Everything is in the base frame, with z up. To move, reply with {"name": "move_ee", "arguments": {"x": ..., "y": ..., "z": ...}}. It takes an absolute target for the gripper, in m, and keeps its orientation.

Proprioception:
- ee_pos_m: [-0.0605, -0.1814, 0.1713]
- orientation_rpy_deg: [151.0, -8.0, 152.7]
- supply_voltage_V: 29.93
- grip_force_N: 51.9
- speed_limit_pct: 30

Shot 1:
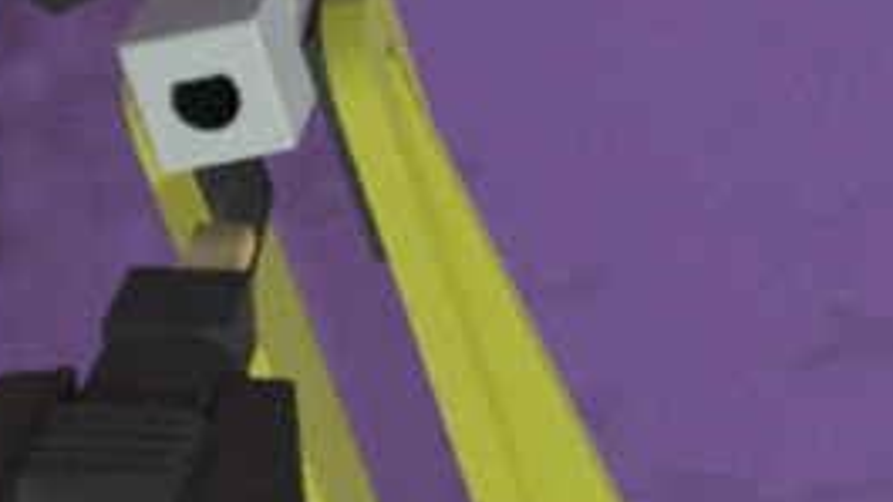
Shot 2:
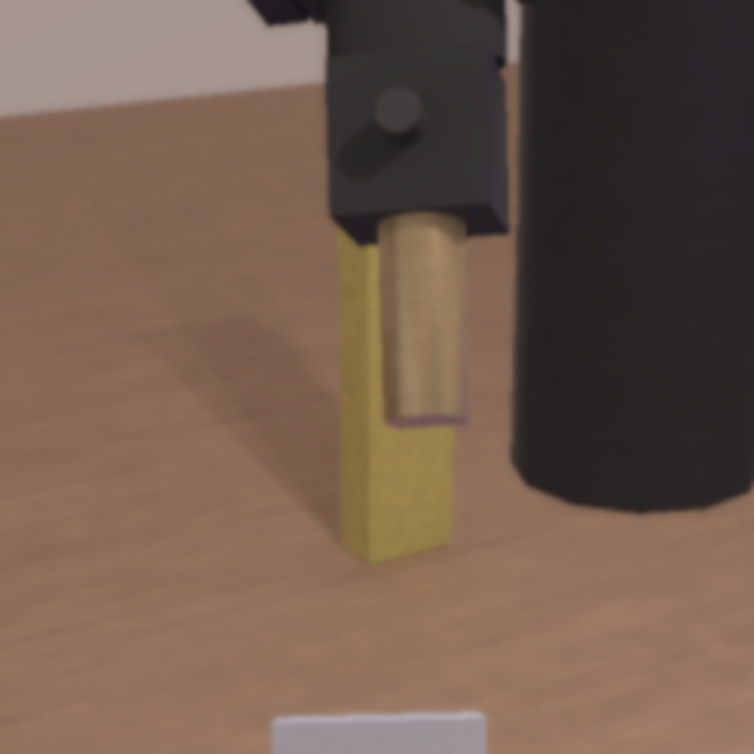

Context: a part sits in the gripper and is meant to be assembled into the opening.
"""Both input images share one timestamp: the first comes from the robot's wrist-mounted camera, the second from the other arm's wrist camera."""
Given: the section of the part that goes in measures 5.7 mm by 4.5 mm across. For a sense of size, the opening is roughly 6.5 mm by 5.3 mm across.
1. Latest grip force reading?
51.9 N
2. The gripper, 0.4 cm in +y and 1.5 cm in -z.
{"name": "move_ee", "arguments": {"x": -0.0605, "y": -0.1774, "z": 0.1563}}
